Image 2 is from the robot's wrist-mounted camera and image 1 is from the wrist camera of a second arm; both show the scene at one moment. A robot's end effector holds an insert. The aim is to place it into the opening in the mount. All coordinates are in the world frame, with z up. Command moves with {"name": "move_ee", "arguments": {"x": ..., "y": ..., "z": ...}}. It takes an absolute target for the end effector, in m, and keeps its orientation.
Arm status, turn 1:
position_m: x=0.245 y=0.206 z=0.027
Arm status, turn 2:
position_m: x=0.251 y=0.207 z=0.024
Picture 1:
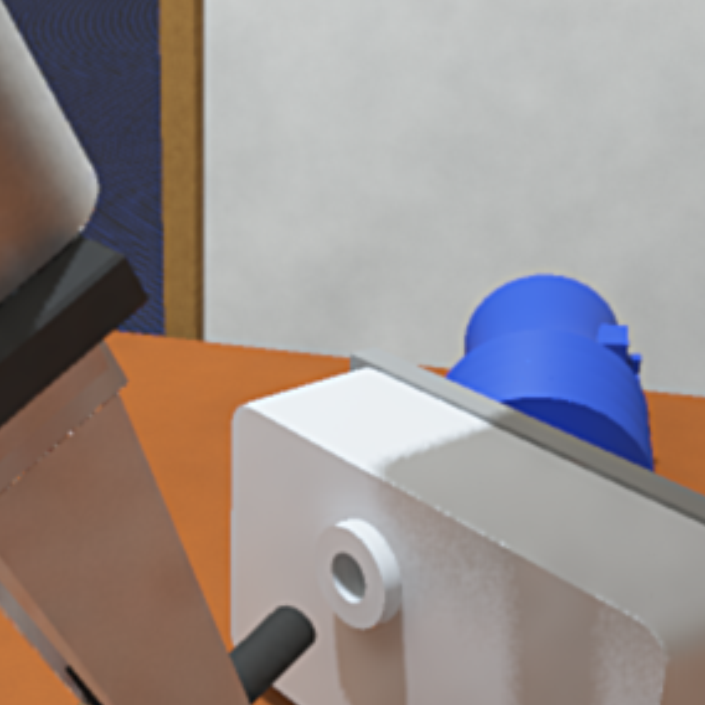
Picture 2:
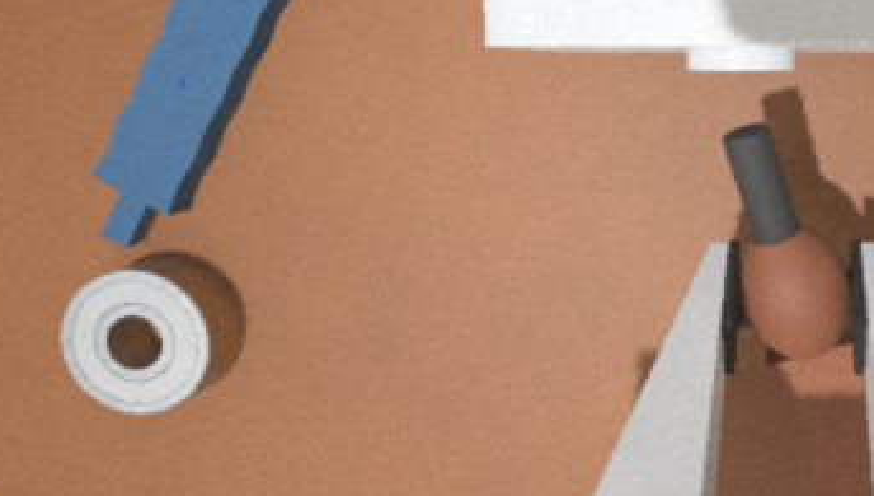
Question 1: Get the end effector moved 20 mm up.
{"name": "move_ee", "arguments": {"x": 0.251, "y": 0.207, "z": 0.044}}
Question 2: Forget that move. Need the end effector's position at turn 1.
x=0.245 y=0.206 z=0.027
